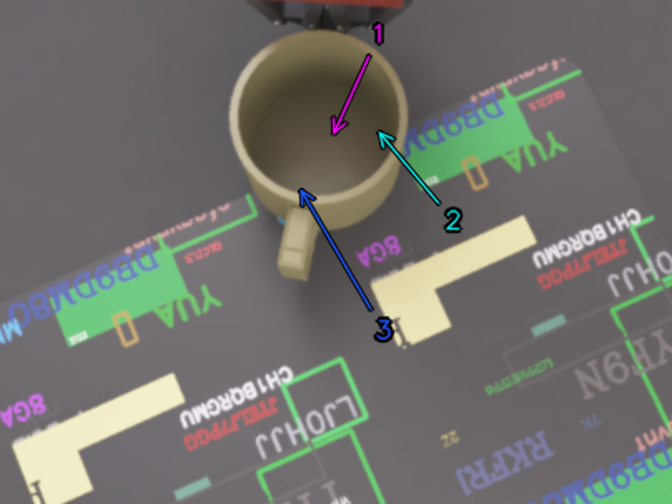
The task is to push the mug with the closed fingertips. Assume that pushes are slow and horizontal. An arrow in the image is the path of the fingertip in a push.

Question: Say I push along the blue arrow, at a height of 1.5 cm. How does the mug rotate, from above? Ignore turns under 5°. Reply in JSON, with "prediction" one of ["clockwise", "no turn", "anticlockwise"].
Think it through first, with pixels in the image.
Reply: The push goes from (370, 309) to (301, 190).
In the image, it goes mostly up.
The center of mass is at (318, 150). Projected to the push's height, it's at (319, 159).
The push's line passes left of the center of mass.
Pushing up, left of the center of mass, turns it clockwise.
Answer: {"prediction": "clockwise"}
